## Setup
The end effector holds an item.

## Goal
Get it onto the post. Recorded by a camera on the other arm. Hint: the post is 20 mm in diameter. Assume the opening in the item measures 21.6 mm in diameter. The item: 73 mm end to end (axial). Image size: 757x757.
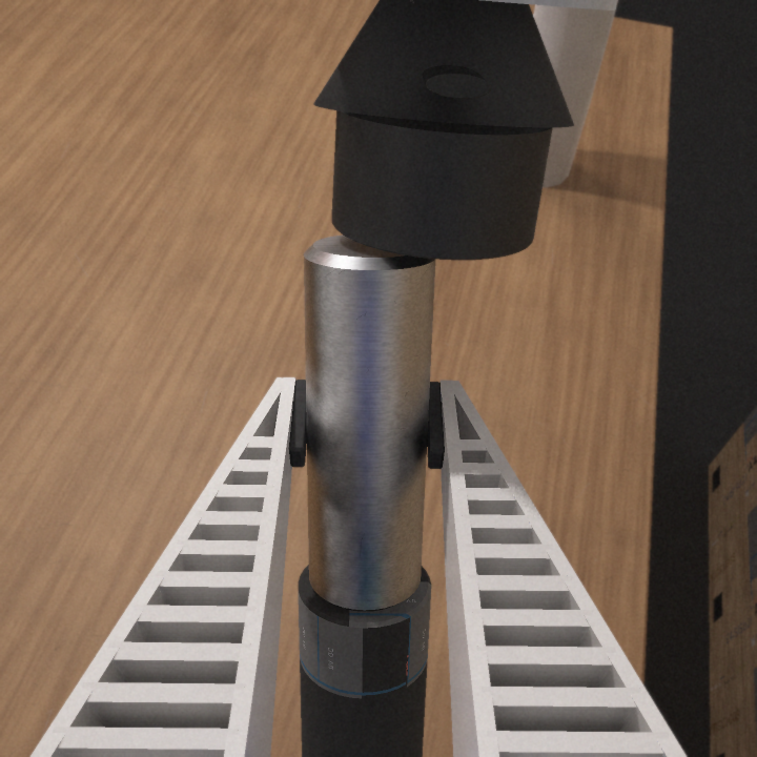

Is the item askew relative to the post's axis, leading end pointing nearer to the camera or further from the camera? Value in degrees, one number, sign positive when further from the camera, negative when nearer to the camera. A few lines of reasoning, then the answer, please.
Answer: If it were straight, the item would be seen about 80° from end-on
It's seen about 74° from end-on
Its tail end leans 80 - 74 = 6° nearer to the camera, so its leading end points further from the camera
=> 6

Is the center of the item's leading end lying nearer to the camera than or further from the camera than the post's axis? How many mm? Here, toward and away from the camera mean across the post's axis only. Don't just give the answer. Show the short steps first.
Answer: Leading end at [432, 227], post at [370, 245]
Gap along the axis ≈ 1.9 mm
Pushed straight on, it lands at [431, 239]
Its miss has a component of 6.8 px further from the camera
Scale that way ≈ 1.32 px/mm
Offset = 6.8 / 1.32 = 5.2 mm
=> further, 5.2 mm

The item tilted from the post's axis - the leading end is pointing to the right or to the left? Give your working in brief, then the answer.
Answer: Leading end at [432, 227]
30 mm back along its center line: [454, 15]
If it were straight, that would be at [441, 14]
The difference has a component of 12.3 px to the right
At about 7.18 px/mm, that's 12.3 / 7.18 = 1.7 mm
Its tail end leans asin(1.7 / 30) = 3° that way, so its leading end points to the left
=> left

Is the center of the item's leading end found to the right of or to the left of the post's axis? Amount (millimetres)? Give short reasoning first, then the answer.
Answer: Leading end at [432, 227], post at [370, 245]
Gap along the axis ≈ 1.9 mm
Pushed straight on, it lands at [431, 239]
Its miss has a component of 61.4 px to the right
Scale that way ≈ 6.52 px/mm
Offset = 61.4 / 6.52 = 9.4 mm
=> right, 9.4 mm
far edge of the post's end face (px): [372, 234]
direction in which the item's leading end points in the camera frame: [-0.07, 0.89, 0.46]
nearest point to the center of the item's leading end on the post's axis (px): [370, 232]
